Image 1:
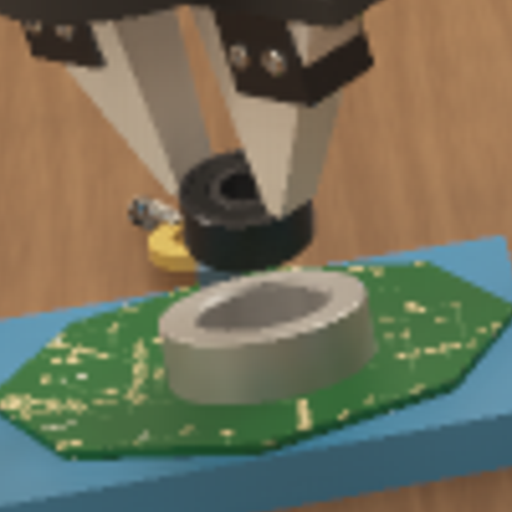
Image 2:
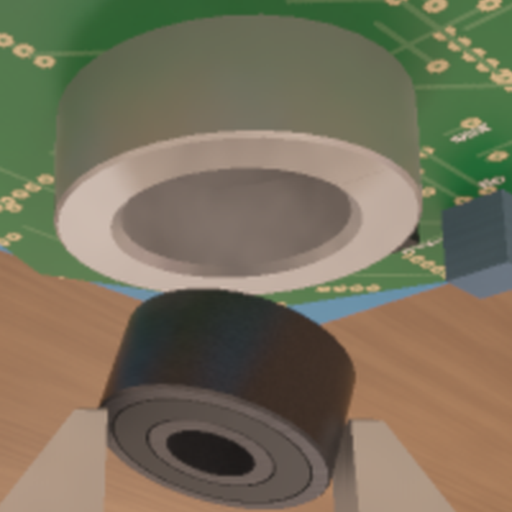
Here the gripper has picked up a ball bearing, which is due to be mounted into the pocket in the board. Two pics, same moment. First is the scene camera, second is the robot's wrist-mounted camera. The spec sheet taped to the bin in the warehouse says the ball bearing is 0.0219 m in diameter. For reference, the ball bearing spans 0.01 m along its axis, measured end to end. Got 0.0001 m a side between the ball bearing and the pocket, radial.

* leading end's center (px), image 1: [249, 233]
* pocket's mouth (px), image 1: [262, 305]
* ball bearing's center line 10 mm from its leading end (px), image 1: [244, 187]
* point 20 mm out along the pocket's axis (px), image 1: [244, 196]
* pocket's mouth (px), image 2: [235, 228]
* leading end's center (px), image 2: [238, 359]
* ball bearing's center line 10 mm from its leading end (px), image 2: [211, 451]
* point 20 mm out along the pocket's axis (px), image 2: [238, 427]
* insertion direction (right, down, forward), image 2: [0.01, -0.97, 0.25]
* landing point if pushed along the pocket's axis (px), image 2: [235, 228]
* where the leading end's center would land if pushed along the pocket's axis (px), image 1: [262, 305]
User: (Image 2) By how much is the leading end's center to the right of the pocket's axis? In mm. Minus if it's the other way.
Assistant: 0.1
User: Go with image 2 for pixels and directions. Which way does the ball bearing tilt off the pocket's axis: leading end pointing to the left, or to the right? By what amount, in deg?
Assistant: right, 15°
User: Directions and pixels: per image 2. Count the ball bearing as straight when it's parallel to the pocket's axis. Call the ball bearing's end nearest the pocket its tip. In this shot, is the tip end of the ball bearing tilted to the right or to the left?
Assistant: It's tilted to the right.
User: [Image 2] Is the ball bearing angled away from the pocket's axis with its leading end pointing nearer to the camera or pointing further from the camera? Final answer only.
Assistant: further
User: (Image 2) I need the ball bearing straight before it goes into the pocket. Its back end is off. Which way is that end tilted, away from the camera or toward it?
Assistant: Toward the camera.
